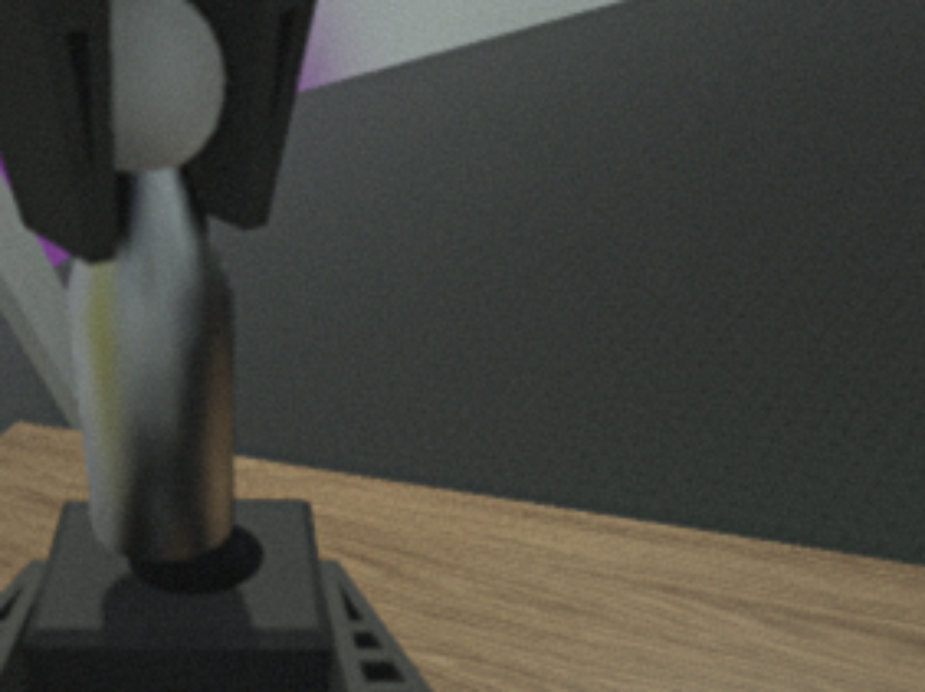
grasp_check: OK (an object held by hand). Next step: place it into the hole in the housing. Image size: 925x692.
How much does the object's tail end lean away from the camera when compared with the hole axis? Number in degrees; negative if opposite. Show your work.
If it were straight, the object would be seen about 58° from end-on
It's seen about 56° from end-on
Its tail end leans 58 - 56 = 2° toward the camera, so its leading end points away from the camera
So: -2
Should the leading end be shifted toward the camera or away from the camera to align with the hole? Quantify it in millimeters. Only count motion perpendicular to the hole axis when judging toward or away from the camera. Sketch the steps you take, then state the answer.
Leading end at (163, 521), hole at (195, 554)
Gap along the axis ≈ 9.1 mm
Pushed straight in, it lands at (165, 574)
Its miss has a component of 19.0 px toward the camera
Scale that way ≈ 3.81 px/mm
Offset = 19.0 / 3.81 = 5.0 mm
So: away, 5.0 mm
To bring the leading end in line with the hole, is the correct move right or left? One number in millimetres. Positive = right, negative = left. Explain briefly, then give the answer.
Leading end at (163, 521), hole at (195, 554)
Gap along the axis ≈ 9.1 mm
Pushed straight in, it lands at (165, 574)
Its miss has a component of 30.7 px left
Scale that way ≈ 6.66 px/mm
Offset = 30.7 / 6.66 = 4.6 mm
So: 4.6
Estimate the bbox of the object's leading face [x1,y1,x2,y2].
[95, 486, 229, 561]
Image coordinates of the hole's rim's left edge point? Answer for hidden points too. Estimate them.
(127, 556)
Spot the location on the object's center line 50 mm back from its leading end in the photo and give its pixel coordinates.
(142, 147)
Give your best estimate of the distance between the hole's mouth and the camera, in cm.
14.0 cm
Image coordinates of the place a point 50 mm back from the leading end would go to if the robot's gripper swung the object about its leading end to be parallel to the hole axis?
(145, 143)
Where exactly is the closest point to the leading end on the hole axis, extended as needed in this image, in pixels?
(194, 502)
